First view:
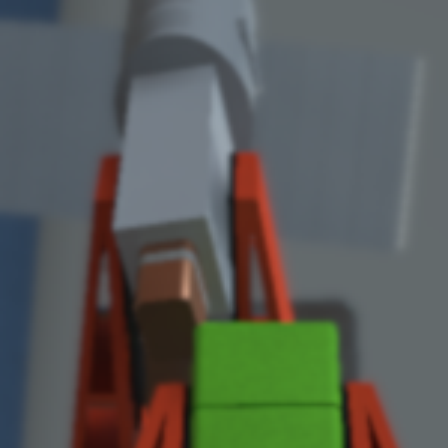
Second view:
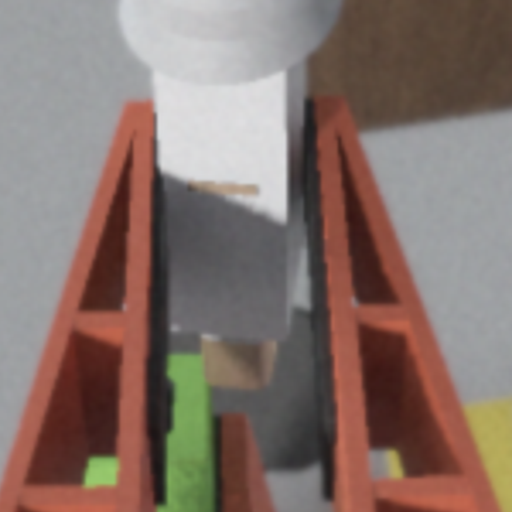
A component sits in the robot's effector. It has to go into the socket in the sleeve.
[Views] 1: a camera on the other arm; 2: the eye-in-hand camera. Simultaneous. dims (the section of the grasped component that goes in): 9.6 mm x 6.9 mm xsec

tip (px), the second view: (241, 355)
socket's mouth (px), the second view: (138, 406)
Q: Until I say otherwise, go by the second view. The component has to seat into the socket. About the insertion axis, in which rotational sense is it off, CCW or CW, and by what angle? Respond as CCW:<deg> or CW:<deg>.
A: CW:9.3
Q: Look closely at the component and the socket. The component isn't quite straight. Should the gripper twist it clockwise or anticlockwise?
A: anticlockwise
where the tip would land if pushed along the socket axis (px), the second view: (242, 404)
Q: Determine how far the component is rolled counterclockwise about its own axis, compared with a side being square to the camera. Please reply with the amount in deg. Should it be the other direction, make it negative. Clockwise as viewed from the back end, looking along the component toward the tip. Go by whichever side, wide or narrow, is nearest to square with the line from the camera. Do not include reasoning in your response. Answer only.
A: -9.4
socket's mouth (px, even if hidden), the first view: (265, 373)
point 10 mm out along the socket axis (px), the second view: (132, 329)
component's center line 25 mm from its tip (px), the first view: (178, 197)
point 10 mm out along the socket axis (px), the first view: (265, 305)
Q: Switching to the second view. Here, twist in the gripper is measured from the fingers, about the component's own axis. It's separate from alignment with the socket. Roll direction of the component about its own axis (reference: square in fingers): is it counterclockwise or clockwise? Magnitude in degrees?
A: 9.3° clockwise
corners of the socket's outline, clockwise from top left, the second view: (105, 376), (173, 375), (172, 436), (101, 438)
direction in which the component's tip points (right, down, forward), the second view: [0.02, 0.78, 0.63]
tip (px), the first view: (169, 330)
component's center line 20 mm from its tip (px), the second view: (237, 205)
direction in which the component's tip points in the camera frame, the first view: [0.01, 0.72, -0.69]
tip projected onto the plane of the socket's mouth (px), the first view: (167, 374)
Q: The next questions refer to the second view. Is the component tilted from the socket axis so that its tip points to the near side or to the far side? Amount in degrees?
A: 7.2° to the far side
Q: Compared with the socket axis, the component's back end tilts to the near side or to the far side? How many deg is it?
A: 7.2° to the near side
